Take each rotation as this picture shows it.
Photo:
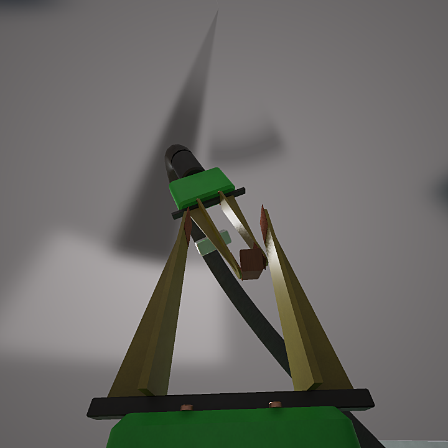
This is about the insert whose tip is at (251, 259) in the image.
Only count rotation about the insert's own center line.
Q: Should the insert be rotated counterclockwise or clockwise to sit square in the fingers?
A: counterclockwise
